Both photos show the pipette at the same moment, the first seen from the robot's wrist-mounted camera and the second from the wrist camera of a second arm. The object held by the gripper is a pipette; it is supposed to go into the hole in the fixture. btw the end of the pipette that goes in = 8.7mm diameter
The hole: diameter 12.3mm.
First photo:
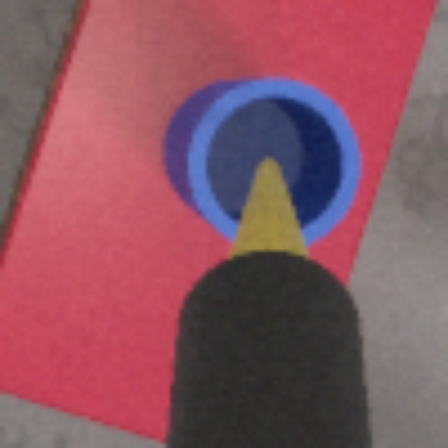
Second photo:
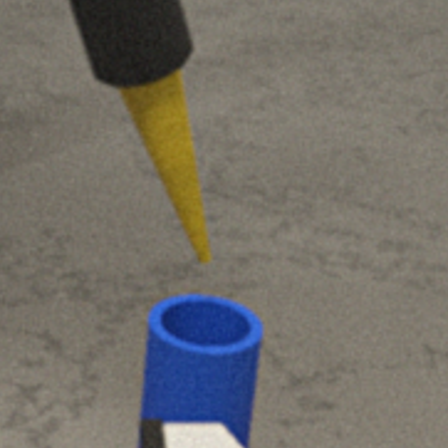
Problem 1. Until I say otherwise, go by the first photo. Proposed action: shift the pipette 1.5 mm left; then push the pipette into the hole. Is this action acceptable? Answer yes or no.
No. That move goes the wrong way. Swing the pipette's tail end 6 deg right and 20 deg up in the image, pivoting on its tip. Shift the pipette 1.5 mm right. Then slide it straight in.
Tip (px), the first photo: [268, 168]
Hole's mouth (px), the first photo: [274, 165]
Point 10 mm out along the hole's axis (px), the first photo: [287, 169]
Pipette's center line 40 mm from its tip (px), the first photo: [268, 397]
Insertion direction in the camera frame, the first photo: [-0.11, 0.04, 0.99]
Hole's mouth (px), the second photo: [205, 323]
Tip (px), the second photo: [205, 259]
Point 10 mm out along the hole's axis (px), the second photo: [212, 257]
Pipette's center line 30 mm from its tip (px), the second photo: [144, 65]
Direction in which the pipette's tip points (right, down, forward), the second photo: [0.29, 0.86, 0.42]
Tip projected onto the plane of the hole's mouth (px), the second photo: [199, 317]
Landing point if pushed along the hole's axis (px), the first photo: [258, 164]
